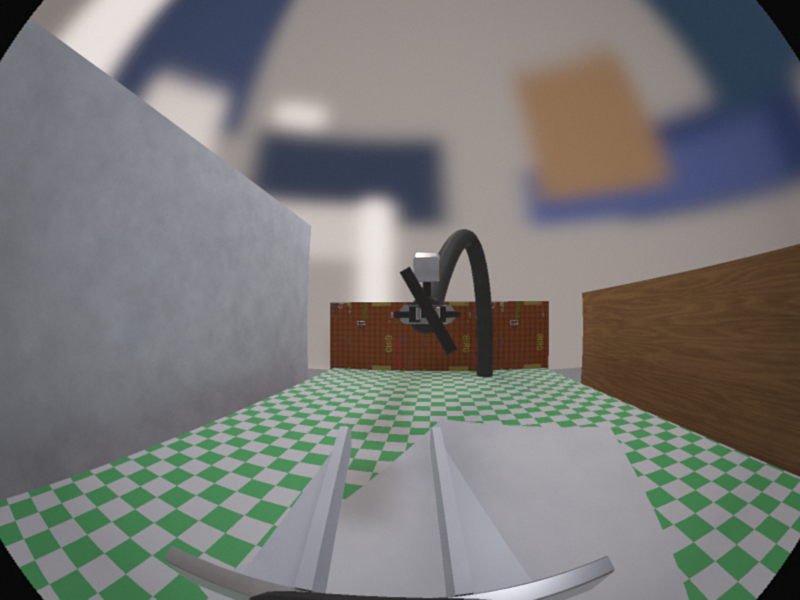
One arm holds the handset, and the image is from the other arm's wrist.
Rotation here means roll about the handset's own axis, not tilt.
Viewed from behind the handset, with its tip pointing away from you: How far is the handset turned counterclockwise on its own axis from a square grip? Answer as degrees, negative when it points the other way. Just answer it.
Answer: -30
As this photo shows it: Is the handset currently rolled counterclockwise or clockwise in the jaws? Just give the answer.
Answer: counterclockwise
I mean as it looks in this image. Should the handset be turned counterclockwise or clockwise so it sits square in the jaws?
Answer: clockwise
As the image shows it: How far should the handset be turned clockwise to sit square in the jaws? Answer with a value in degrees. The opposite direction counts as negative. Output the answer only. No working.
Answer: 30
